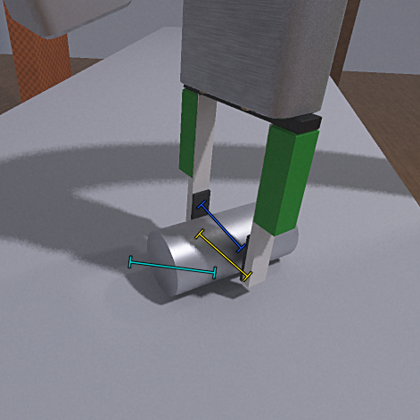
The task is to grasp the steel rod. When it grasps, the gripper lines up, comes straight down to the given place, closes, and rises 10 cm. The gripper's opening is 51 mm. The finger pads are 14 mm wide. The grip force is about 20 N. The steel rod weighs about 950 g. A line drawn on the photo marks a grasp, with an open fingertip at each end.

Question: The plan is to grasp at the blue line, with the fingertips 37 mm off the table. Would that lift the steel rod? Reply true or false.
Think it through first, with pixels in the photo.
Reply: Open fingertips: (201, 204) and (241, 248)
Way in: clear.
The fingers overlap it by 4 mm from their tips.
They meet a corner or a slope.
That's too steep for friction to hold.
Answer: false
